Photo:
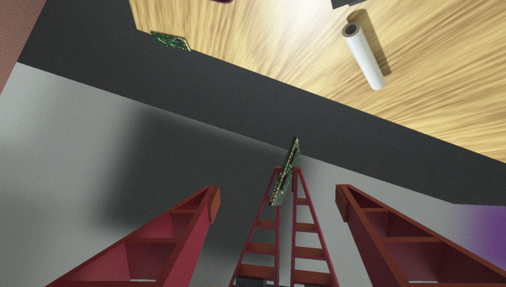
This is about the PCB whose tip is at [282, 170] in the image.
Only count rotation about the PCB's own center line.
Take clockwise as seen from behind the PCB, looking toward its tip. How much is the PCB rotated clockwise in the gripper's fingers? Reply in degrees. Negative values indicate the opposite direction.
-18
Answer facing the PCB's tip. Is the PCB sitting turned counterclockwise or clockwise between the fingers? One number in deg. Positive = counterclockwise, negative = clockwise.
-18
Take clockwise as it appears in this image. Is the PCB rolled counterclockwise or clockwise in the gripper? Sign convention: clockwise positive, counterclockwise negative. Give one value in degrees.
18
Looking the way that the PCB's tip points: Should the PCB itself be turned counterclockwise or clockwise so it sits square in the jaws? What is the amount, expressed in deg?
clockwise, 18°
